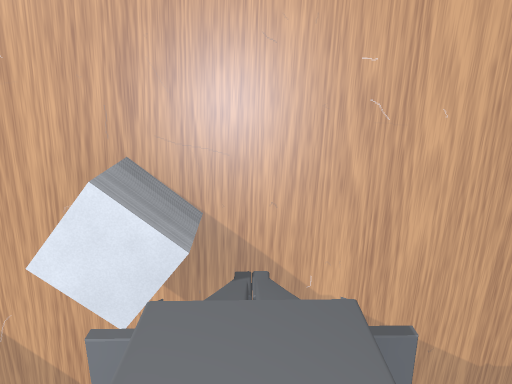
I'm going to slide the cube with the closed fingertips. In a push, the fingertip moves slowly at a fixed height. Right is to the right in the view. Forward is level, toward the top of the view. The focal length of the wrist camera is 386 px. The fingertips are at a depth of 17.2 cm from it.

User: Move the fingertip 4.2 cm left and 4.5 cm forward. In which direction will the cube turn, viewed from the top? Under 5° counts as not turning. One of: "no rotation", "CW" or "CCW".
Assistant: CCW

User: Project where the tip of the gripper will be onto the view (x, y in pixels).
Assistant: (149, 188)
